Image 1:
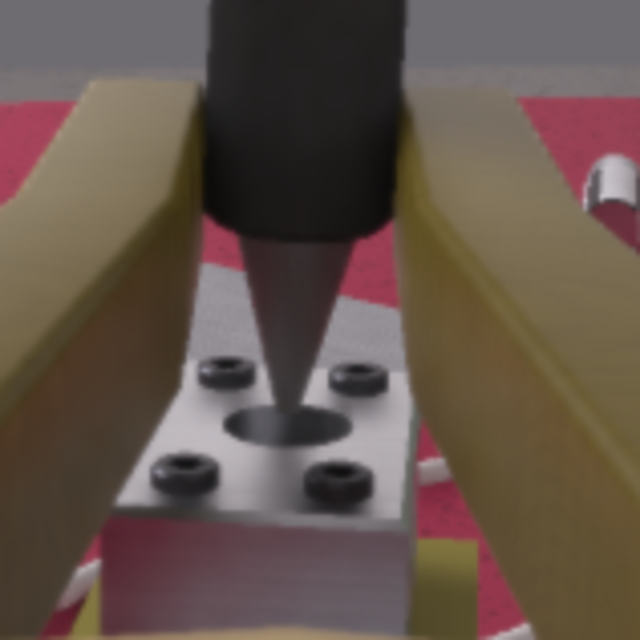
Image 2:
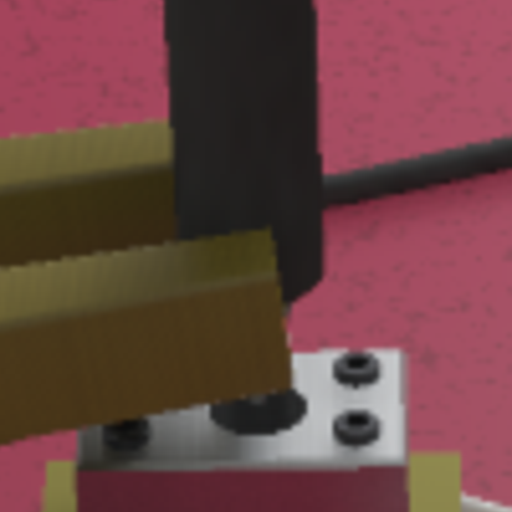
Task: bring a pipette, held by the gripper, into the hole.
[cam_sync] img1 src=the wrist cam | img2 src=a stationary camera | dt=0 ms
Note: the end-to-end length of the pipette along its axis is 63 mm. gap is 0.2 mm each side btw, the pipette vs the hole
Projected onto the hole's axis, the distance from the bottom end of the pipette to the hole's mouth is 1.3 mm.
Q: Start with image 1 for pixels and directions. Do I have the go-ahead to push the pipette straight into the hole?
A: Yes. It's lined up and straight, so push it straight in.

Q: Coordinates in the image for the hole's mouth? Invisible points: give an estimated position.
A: (287, 425)

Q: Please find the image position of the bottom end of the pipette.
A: (287, 409)

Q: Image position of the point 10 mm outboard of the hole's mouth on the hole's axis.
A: (290, 308)

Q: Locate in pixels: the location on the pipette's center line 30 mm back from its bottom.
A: (306, 51)

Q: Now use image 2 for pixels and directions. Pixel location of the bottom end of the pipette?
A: (258, 397)

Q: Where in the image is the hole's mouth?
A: (258, 408)

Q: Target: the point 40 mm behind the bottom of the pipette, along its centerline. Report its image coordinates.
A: (243, 82)

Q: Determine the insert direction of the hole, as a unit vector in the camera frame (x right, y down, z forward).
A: [-0.01, 0.80, 0.60]

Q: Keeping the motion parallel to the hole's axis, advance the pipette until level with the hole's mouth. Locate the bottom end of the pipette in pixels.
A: (258, 408)

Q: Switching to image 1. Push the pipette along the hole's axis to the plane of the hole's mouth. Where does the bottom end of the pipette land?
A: (286, 425)

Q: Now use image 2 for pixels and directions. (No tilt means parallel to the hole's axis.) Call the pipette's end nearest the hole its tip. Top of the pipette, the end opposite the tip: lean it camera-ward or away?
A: Away

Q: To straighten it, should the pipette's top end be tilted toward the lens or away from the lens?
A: Away from the lens, 2 degrees.
